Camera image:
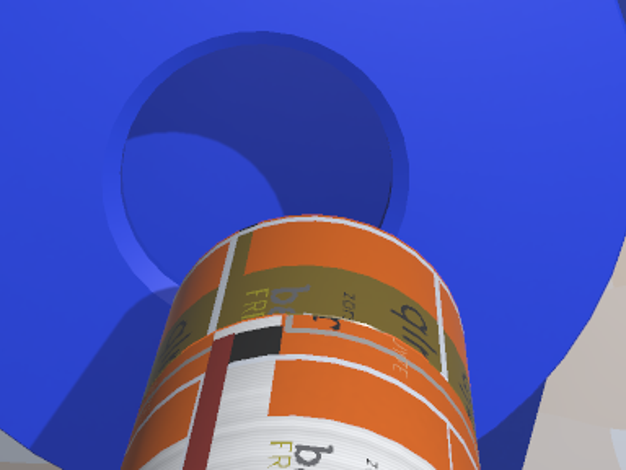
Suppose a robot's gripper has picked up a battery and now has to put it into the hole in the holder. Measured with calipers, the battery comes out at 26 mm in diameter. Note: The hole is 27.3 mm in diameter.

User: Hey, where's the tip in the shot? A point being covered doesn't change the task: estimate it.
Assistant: (315, 343)

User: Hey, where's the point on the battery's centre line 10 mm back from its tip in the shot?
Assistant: (306, 434)

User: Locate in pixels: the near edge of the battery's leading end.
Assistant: (317, 212)

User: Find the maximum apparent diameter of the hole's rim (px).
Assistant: 276 px

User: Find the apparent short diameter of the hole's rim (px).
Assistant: 264 px

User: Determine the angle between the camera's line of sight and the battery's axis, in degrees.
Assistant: 40°

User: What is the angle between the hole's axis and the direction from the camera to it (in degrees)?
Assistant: 22°

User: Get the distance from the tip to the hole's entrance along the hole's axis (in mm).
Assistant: 12.6 mm

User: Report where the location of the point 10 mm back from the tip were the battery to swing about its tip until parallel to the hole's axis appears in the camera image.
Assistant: (318, 416)

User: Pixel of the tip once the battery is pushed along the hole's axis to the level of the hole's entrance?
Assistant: (312, 273)

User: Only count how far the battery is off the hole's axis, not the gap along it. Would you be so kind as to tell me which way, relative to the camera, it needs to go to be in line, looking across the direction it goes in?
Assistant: Toward the camera

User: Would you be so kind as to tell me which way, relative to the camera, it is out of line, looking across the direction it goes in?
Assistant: Away from the camera

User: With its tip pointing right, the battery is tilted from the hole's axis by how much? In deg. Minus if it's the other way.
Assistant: 5

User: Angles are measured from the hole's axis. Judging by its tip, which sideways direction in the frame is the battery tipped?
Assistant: Right

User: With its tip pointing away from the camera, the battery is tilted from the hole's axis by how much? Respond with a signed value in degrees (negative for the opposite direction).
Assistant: -9

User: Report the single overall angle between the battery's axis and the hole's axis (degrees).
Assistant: 10°
